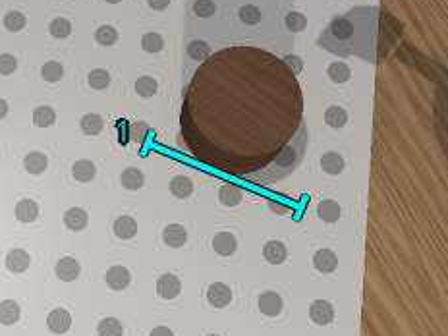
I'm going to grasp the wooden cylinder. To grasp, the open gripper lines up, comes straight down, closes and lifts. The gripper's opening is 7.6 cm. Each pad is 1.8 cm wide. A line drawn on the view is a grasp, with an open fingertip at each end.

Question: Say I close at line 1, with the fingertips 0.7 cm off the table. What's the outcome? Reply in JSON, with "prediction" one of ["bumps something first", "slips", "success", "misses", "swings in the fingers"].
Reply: {"prediction": "slips"}
